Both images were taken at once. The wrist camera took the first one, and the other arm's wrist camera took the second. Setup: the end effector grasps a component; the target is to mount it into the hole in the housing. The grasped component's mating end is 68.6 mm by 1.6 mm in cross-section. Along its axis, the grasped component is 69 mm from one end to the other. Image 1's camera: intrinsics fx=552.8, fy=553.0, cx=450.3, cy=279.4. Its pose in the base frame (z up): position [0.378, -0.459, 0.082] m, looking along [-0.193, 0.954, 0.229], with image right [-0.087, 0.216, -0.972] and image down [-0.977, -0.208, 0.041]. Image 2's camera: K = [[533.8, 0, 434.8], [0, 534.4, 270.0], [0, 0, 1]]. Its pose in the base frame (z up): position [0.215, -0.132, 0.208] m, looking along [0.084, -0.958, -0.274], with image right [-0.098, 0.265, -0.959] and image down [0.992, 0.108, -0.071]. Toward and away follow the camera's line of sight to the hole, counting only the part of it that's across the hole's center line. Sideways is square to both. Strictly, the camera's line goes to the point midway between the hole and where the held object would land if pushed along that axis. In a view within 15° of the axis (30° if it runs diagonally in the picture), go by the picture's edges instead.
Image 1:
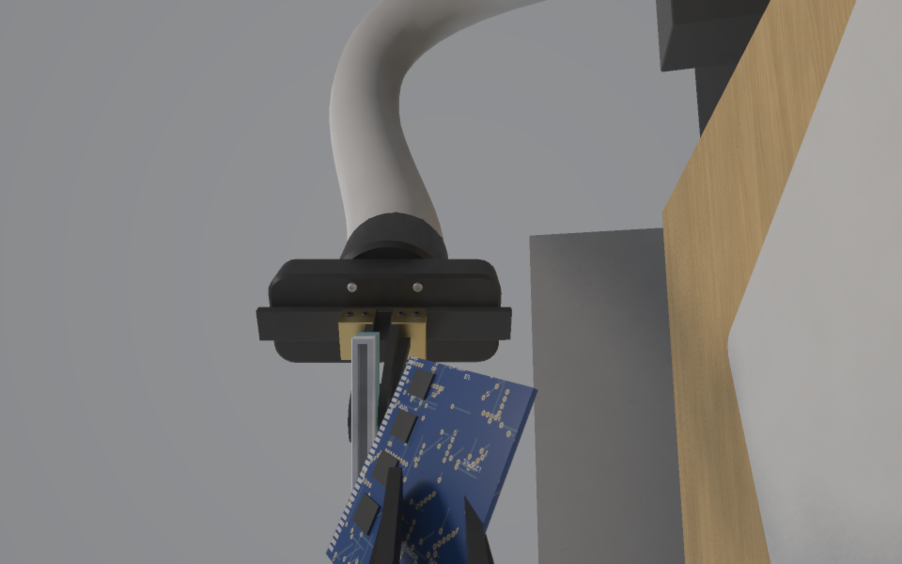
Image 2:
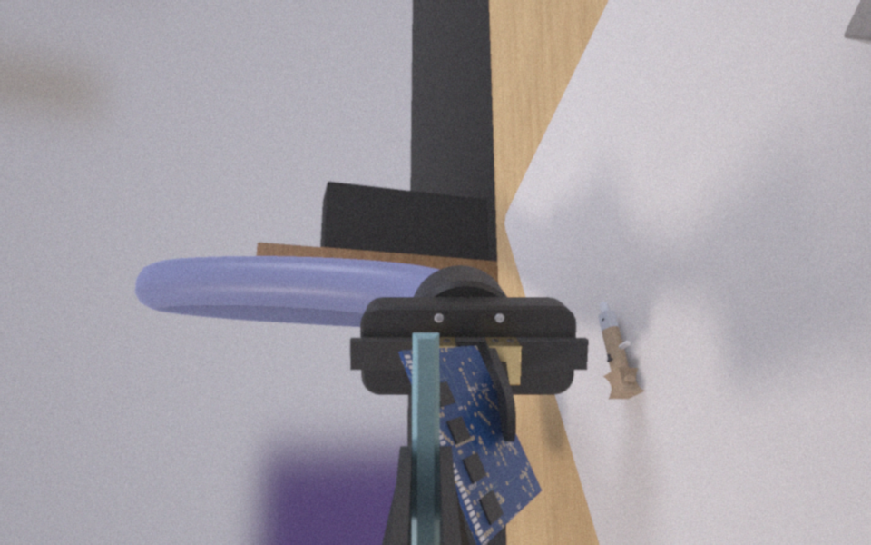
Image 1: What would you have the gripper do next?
Tilt the component's back end 26.0 degrees to the left and 11.1 degrees further from the camera, pivoting on its leading end. Roll it 26.2 degrees anticlockwise, as seen from its back end. Move the component 3.8 mm to the left and 1.5 mm further from the camera. Then guide it straight in.

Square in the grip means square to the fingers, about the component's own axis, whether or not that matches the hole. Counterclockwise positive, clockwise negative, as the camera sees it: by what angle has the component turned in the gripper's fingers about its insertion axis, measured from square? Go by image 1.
-26.2°

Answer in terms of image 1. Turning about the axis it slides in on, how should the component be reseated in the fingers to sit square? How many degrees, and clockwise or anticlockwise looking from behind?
26.2 degrees anticlockwise
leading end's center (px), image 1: (371, 451)
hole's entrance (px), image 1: (362, 444)
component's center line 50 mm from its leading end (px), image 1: (444, 501)
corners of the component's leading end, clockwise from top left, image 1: (408, 359), (412, 361), (331, 550), (327, 548)
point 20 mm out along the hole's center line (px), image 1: (354, 463)
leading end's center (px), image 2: (437, 444)
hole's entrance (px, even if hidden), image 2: (425, 449)
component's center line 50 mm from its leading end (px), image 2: (491, 422)
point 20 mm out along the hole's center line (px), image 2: (425, 436)
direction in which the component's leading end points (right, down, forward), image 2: [-0.46, -0.10, -0.88]
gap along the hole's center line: 7.5 mm
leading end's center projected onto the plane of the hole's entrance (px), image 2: (438, 449)
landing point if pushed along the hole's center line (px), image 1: (374, 444)

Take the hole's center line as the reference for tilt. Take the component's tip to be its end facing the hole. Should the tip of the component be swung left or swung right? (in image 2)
It should be swung right.

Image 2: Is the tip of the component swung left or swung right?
It's swung left.
